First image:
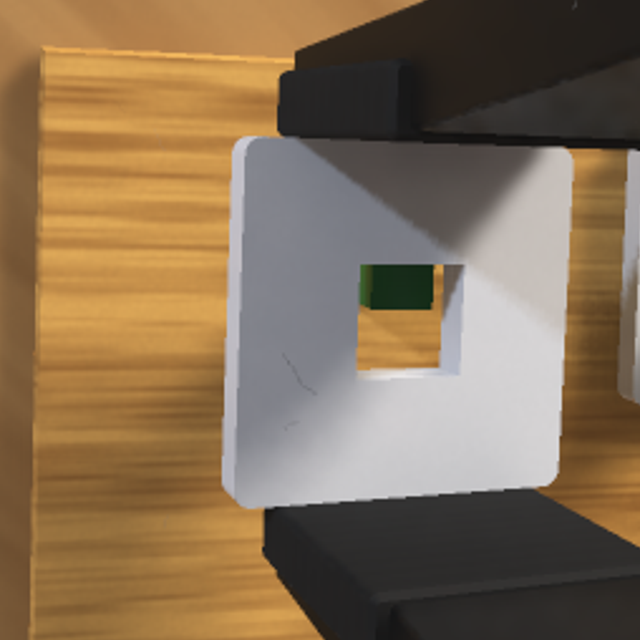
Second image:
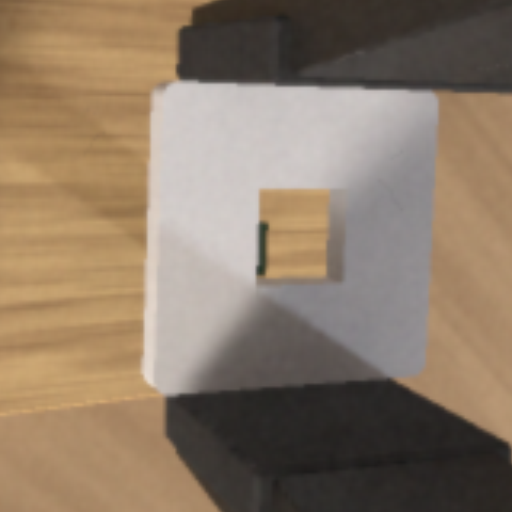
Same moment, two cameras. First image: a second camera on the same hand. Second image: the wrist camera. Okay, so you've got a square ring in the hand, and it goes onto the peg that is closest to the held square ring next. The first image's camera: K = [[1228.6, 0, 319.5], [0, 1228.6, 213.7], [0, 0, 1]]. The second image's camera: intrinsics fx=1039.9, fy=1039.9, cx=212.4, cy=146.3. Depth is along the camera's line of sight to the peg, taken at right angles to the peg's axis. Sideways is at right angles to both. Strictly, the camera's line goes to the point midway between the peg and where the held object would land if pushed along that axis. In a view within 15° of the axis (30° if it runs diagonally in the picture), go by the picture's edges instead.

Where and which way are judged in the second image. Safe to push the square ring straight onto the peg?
No. Tilt the square ring's rear end 7 degrees to the far side, pivoting on its leading end. Shift the square ring 3 mm toward the bottom of the picture and 1 mm to the near side. Then guide it straight on.
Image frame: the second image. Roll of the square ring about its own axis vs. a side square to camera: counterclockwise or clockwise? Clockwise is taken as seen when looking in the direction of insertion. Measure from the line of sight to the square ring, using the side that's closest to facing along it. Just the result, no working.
counterclockwise
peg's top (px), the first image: (402, 277)
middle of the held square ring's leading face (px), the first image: (392, 314)
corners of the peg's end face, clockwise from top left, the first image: (372, 244), (434, 245), (432, 309), (370, 309)
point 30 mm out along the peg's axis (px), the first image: (527, 325)
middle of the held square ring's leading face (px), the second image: (285, 231)
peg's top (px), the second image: (243, 251)
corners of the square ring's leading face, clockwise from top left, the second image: (151, 80), (419, 90), (405, 365), (141, 384)
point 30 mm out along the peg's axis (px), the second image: (420, 310)
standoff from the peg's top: 5 mm
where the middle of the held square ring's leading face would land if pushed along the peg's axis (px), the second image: (262, 224)
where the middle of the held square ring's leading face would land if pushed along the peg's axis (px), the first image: (377, 307)
